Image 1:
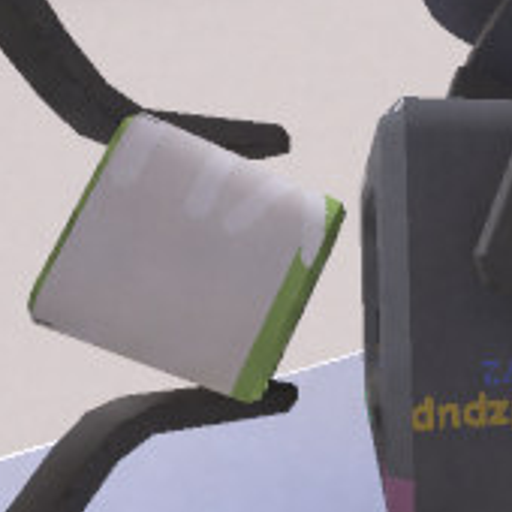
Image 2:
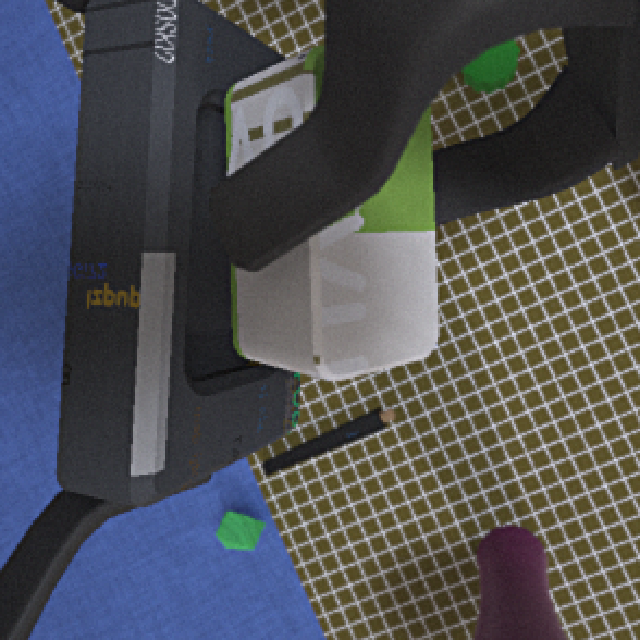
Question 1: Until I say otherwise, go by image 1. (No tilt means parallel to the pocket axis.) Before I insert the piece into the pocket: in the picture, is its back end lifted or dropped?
Lifted
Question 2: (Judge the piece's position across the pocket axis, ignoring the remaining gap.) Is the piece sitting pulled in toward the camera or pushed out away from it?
Pulled in toward the camera, 3.9 mm.
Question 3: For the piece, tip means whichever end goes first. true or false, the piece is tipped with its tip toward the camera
false
